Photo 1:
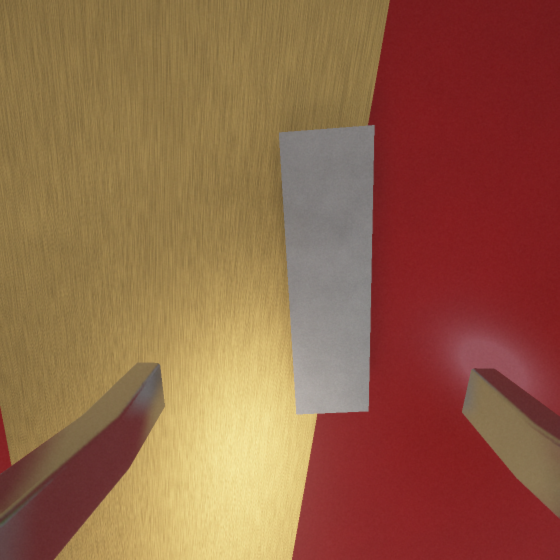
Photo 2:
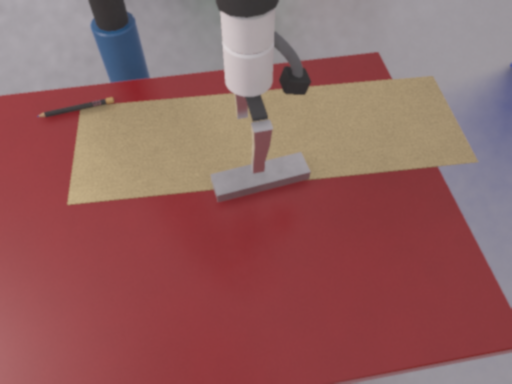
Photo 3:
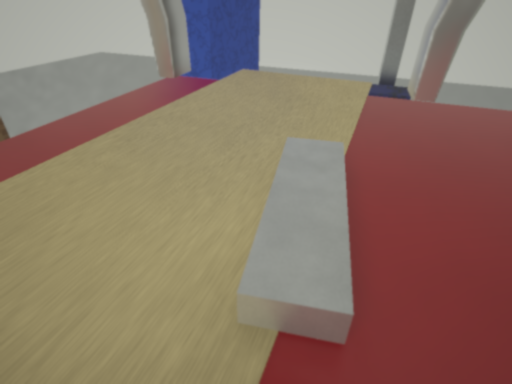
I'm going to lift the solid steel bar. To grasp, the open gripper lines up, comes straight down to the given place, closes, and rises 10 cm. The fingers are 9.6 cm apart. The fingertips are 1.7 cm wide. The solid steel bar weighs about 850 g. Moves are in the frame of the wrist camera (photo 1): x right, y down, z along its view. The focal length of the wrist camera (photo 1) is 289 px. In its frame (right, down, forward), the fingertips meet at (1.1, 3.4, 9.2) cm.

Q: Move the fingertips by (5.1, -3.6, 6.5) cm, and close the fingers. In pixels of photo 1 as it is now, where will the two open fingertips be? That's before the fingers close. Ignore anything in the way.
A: (304, 276) and (481, 278)

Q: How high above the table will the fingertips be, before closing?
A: 0.5 cm

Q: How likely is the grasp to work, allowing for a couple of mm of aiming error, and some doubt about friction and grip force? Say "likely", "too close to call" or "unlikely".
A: unlikely

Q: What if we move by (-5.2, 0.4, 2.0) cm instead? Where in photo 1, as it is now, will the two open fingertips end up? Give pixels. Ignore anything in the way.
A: (49, 376) and (298, 381)

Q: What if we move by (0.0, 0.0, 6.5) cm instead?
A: (211, 342) and (388, 345)

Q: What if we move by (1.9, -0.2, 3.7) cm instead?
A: (238, 351) and (455, 355)
